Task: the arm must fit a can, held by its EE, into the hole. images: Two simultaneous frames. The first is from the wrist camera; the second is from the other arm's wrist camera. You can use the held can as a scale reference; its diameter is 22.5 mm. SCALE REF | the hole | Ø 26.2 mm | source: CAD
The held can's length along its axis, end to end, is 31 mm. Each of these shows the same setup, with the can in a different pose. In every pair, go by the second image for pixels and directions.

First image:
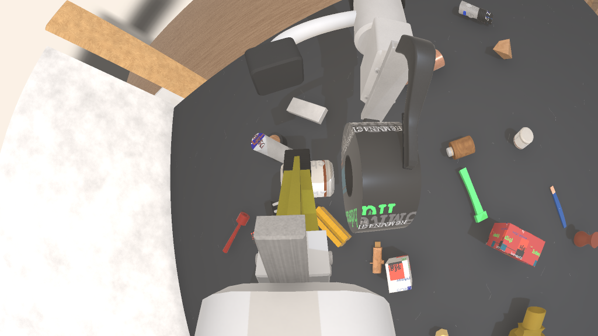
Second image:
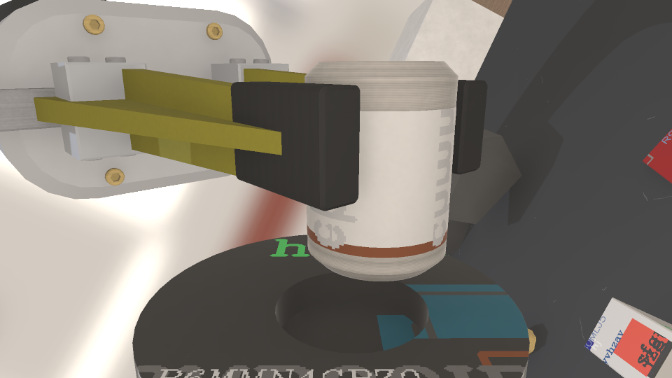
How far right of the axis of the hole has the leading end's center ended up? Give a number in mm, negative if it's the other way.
4
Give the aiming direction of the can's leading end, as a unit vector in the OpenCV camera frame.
[0.00, 0.96, 0.26]

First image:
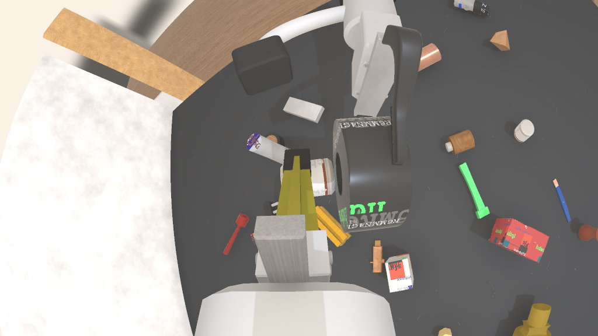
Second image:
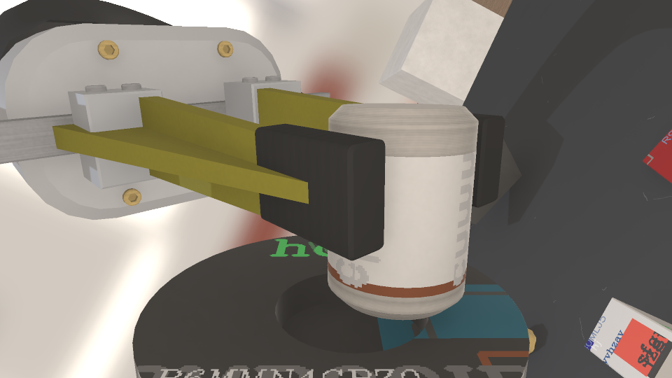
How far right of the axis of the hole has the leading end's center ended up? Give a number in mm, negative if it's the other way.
7
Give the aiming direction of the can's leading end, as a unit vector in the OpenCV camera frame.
[-0.01, 0.97, 0.23]

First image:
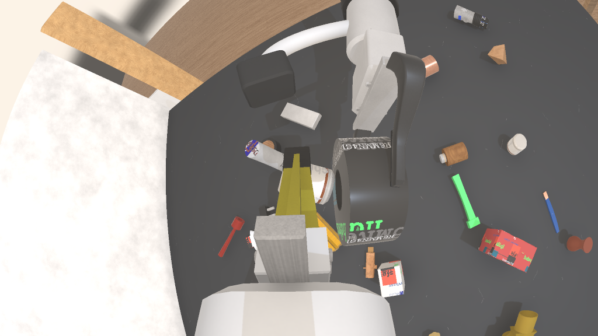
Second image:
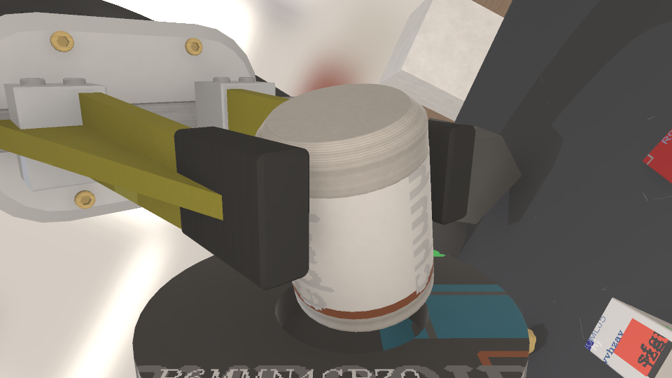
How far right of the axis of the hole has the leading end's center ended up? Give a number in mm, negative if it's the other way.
2
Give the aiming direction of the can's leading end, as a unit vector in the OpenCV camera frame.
[0.15, 0.84, 0.52]

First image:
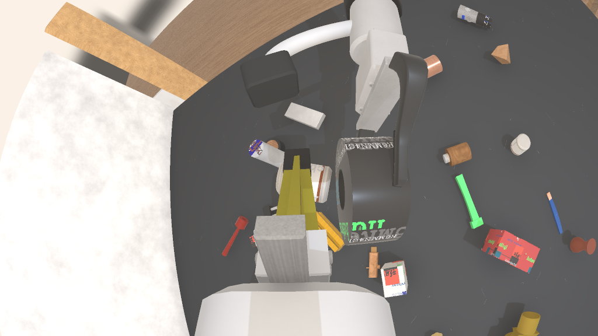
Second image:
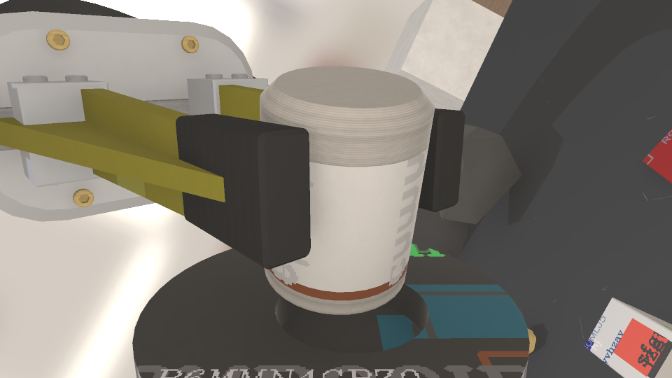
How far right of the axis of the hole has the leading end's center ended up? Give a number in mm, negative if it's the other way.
-3
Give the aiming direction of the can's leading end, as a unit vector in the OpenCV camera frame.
[-0.05, 0.87, 0.49]

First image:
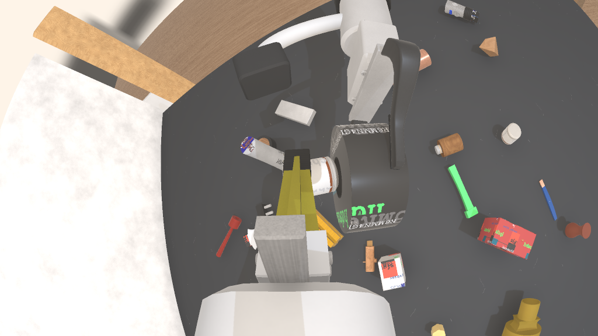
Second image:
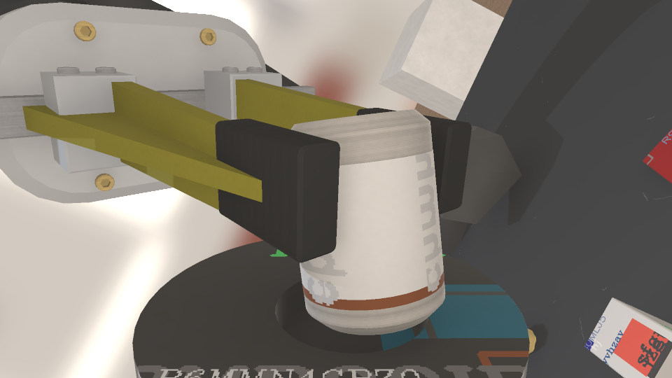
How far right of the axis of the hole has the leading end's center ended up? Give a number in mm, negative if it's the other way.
4
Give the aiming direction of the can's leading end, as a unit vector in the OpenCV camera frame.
[0.12, 0.98, 0.14]

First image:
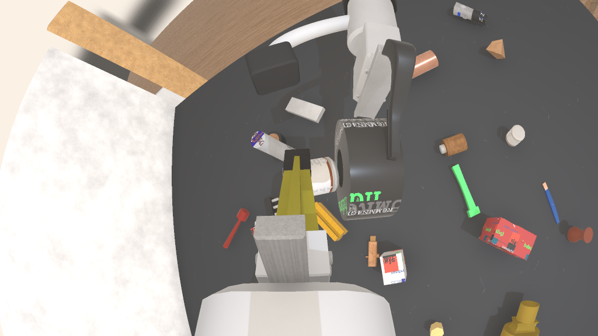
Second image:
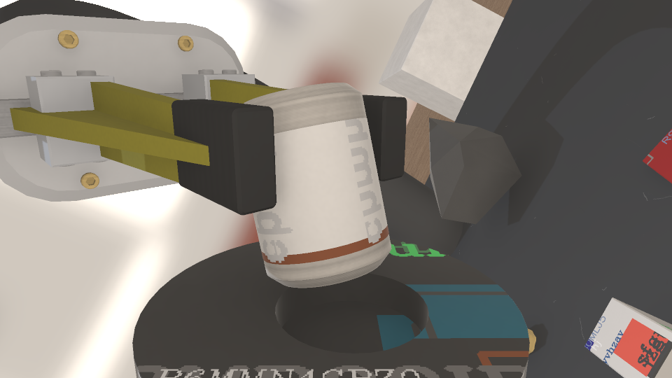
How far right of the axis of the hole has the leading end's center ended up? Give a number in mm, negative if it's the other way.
-4
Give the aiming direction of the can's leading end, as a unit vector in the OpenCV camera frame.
[0.20, 0.98, 0.09]
